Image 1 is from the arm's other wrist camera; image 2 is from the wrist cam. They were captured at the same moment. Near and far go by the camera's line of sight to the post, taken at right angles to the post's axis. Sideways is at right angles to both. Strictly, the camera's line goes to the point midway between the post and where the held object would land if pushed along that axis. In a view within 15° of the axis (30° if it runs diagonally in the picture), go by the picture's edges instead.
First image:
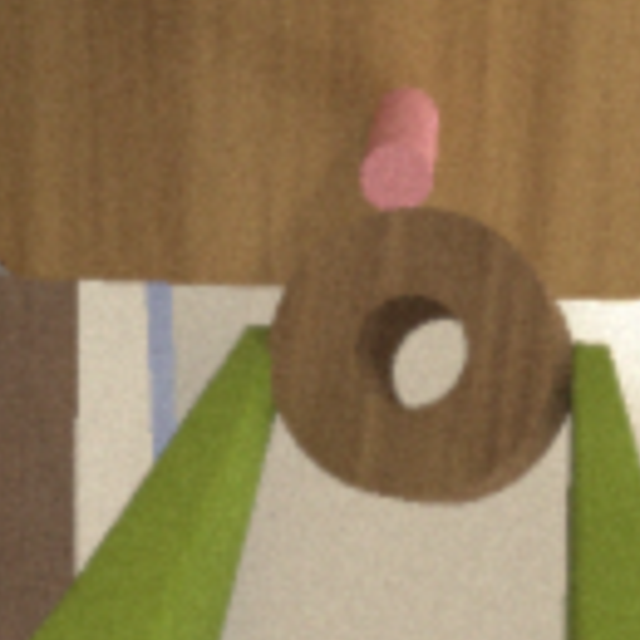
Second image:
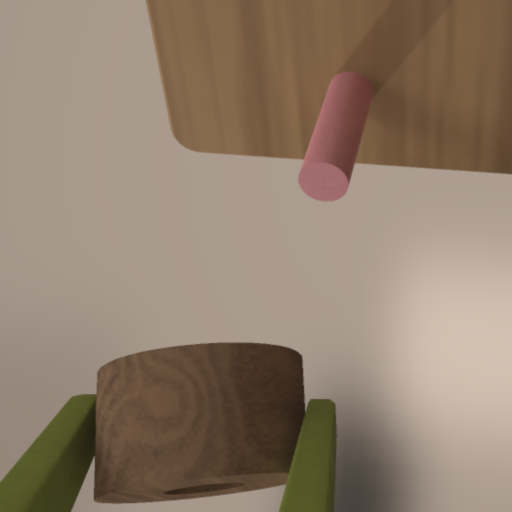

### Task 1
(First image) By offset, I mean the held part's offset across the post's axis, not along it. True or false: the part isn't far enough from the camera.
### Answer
False
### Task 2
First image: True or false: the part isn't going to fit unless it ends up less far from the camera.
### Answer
True
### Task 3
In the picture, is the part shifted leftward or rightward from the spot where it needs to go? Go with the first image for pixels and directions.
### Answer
It's shifted rightward.
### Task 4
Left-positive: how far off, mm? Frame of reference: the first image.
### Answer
-8 mm
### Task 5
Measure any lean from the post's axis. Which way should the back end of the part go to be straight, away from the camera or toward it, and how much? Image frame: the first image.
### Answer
Away from the camera, 29 degrees.
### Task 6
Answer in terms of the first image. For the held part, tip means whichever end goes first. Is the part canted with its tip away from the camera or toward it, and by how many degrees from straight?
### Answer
Tip away from the camera, 29°
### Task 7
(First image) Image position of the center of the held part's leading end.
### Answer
[444, 371]
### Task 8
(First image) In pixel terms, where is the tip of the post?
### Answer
[396, 178]
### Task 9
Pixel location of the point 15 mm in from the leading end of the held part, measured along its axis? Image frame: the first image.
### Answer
[414, 353]
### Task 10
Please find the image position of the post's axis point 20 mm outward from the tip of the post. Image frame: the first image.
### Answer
[389, 224]
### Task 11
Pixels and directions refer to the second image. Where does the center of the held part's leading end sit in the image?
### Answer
[203, 365]
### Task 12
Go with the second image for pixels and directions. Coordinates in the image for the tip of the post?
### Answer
[323, 182]
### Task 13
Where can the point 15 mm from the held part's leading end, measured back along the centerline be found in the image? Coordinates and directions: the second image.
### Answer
[204, 472]
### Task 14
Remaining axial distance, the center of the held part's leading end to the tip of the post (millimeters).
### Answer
51 mm
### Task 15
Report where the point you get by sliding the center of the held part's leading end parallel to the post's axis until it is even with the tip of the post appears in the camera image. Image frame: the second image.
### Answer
[281, 155]
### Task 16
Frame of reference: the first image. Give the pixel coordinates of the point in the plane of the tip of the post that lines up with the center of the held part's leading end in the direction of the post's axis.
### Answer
[450, 222]
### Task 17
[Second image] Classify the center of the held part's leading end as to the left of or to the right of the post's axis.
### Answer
Left
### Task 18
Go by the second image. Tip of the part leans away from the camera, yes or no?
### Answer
No
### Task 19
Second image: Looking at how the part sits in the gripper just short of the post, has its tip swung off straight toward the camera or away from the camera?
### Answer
Its tip has swung 25° toward the camera.
